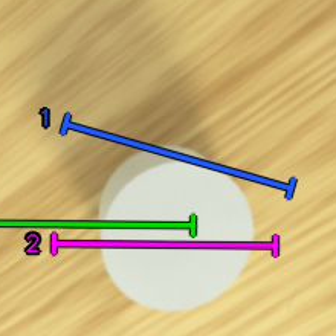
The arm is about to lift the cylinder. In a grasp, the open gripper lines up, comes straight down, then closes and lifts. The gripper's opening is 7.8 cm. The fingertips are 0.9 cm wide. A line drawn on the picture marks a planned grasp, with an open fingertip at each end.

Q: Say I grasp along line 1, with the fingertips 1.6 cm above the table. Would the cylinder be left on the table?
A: Yes
